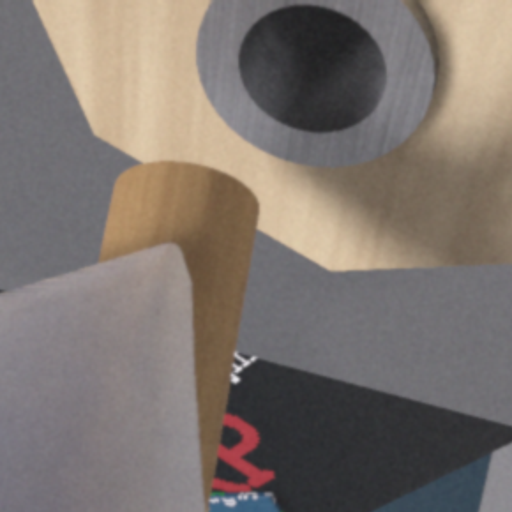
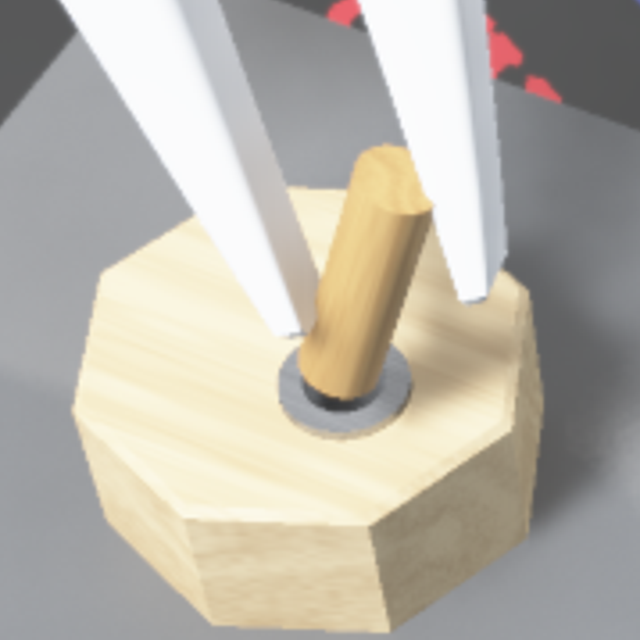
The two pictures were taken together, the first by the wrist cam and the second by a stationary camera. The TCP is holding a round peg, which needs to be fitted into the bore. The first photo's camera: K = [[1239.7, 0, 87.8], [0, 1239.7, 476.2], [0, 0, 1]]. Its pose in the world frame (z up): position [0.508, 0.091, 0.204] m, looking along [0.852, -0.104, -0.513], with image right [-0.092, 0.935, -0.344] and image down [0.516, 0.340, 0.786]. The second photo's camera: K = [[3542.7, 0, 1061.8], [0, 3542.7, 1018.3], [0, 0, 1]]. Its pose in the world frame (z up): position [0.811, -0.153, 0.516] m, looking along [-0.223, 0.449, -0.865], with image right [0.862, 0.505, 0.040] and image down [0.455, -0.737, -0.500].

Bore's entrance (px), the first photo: [311, 71]
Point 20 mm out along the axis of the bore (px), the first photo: [238, 250]
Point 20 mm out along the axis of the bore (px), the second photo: [323, 284]

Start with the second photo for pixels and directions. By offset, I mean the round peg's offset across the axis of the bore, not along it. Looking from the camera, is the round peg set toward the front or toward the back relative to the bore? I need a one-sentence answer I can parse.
It is set toward the front.

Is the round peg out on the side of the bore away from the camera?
No

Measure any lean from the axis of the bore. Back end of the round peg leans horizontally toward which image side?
Right

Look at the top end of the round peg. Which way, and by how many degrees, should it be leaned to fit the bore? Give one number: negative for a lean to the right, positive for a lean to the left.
+18°
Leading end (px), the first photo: [186, 201]
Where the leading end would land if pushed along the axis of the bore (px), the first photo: [231, 101]
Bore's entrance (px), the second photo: [343, 380]
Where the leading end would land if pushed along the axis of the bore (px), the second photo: [350, 421]
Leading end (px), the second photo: [339, 365]
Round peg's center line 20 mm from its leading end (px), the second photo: [368, 271]

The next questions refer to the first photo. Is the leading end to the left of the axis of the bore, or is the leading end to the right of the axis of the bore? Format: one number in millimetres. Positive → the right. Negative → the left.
-4.9
